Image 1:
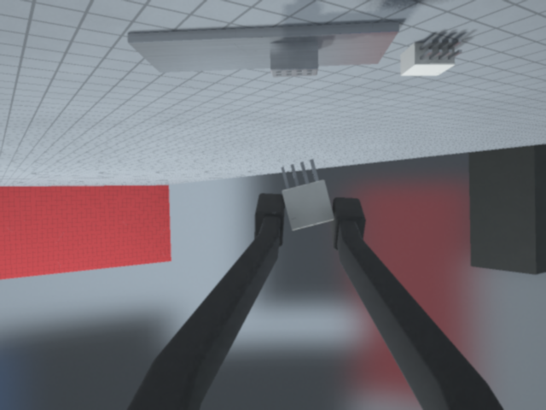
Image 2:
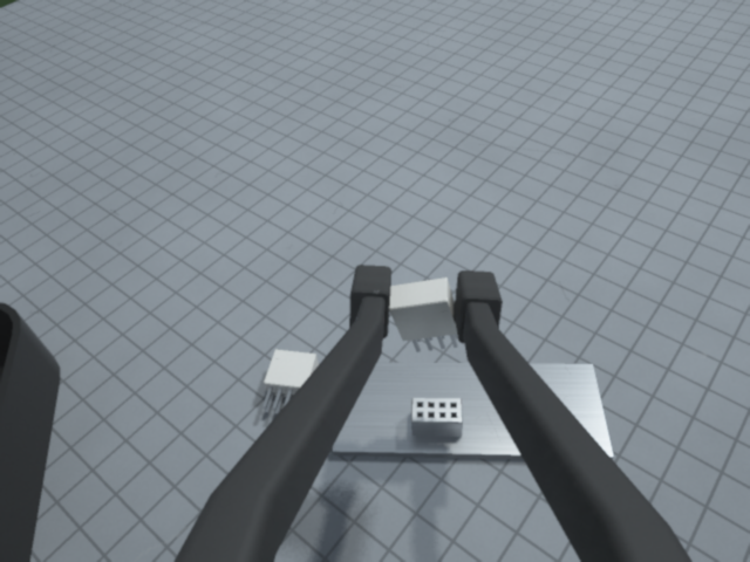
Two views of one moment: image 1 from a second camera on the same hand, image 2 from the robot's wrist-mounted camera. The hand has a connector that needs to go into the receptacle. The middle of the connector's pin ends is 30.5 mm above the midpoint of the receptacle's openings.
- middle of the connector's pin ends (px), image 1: [296, 163]
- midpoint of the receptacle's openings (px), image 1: [294, 73]
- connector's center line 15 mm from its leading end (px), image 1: [307, 204]
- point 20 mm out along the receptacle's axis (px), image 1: [295, 132]
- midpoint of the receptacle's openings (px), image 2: [436, 409]
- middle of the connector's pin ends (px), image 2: [437, 343]
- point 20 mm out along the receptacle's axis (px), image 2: [437, 374]
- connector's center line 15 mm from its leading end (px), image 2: [424, 310]
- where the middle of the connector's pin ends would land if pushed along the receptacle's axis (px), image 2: [436, 399]
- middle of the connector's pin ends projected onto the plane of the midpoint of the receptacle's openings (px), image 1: [294, 76]
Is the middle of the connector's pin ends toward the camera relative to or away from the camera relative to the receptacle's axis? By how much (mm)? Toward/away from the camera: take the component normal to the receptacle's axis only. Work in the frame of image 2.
away, 3.6 mm
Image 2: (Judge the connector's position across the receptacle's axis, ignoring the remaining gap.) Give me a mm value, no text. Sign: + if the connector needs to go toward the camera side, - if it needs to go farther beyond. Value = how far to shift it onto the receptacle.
3.6
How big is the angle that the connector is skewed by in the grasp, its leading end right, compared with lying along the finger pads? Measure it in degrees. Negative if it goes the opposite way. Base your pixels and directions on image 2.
18
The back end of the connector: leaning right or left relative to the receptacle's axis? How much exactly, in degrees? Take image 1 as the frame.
right, 13 degrees
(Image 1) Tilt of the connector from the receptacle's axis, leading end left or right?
left
